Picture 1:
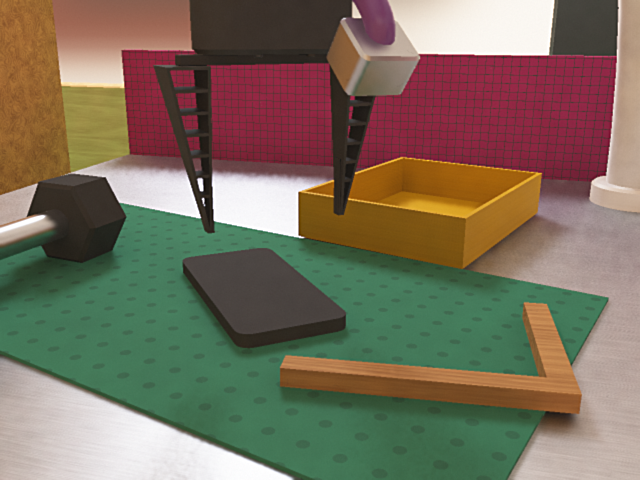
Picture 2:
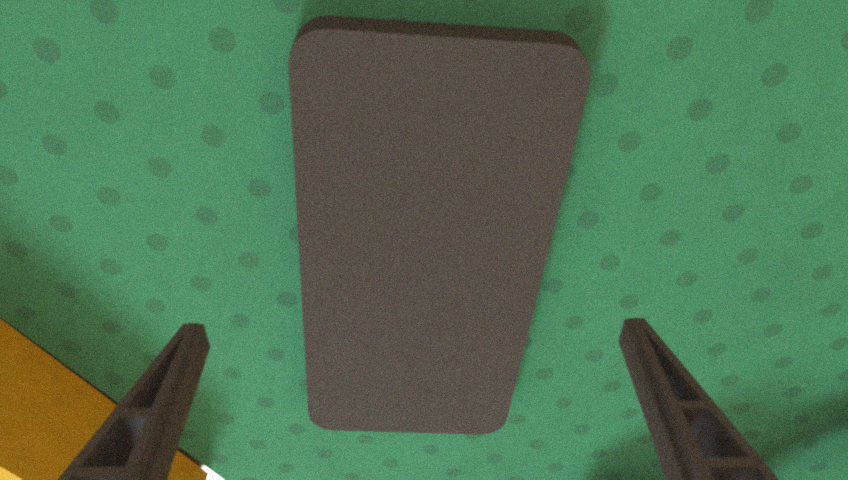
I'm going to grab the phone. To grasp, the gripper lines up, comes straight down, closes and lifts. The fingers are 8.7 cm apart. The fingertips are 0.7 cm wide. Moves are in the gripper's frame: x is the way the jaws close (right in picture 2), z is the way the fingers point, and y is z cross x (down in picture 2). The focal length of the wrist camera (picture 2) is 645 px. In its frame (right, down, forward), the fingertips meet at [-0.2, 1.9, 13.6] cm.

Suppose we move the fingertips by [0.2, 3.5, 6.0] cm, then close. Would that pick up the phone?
Yes

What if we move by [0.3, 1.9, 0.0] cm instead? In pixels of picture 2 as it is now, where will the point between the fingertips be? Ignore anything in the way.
[426, 391]
